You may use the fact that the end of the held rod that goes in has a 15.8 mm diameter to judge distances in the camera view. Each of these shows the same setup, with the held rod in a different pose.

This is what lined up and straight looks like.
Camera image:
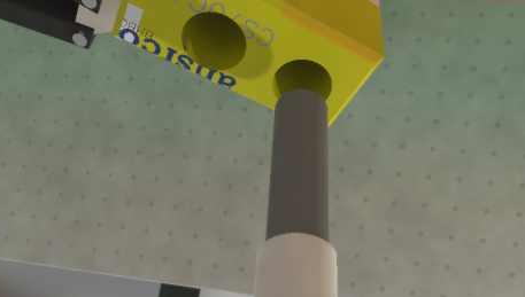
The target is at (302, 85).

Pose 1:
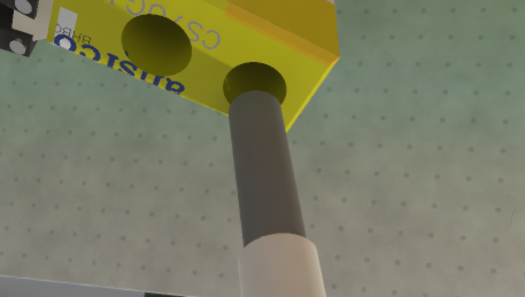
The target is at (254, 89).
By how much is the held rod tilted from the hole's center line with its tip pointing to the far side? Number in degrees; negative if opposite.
1
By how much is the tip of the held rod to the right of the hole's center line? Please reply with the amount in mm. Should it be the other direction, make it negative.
0.3
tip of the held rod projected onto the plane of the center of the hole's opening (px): (255, 104)
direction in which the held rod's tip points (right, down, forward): [-0.15, -0.84, 0.53]
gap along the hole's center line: 3.7 mm

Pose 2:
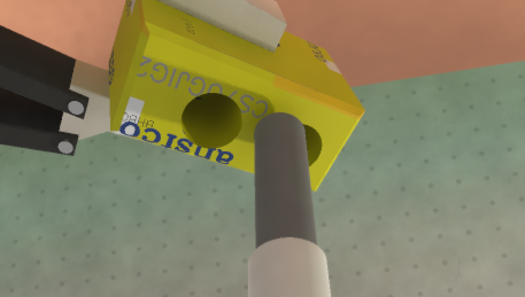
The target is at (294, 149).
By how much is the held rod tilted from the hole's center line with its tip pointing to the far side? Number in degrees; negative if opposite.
-1
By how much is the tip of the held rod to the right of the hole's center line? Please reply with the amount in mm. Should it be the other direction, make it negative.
-2.6
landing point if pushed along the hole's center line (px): (276, 127)
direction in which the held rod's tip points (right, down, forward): [-0.06, -0.78, 0.62]
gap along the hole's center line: 4.1 mm
